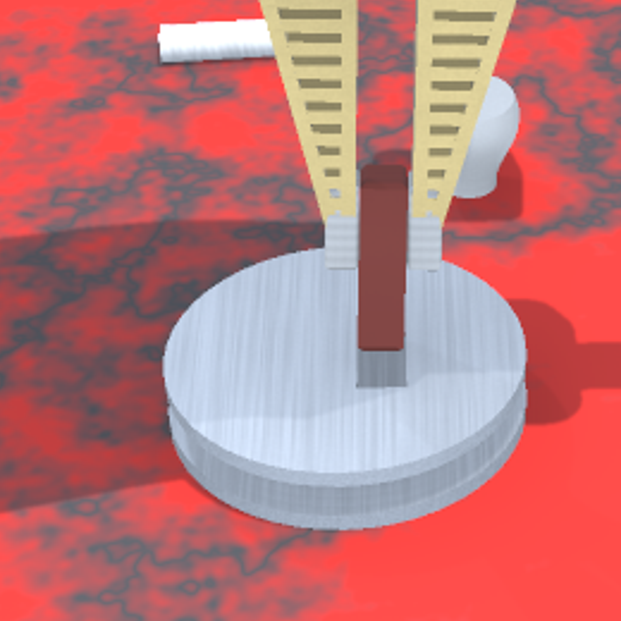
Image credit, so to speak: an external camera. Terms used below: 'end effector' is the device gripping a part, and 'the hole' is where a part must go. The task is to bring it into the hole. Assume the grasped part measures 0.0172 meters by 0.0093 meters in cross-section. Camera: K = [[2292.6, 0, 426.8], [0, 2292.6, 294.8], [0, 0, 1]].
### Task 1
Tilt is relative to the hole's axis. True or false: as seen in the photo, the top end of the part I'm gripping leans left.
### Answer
False
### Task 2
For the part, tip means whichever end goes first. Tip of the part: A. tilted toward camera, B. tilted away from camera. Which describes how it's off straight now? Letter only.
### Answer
A
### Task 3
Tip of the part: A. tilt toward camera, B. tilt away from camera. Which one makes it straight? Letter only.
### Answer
B
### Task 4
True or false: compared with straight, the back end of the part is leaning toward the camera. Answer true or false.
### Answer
false
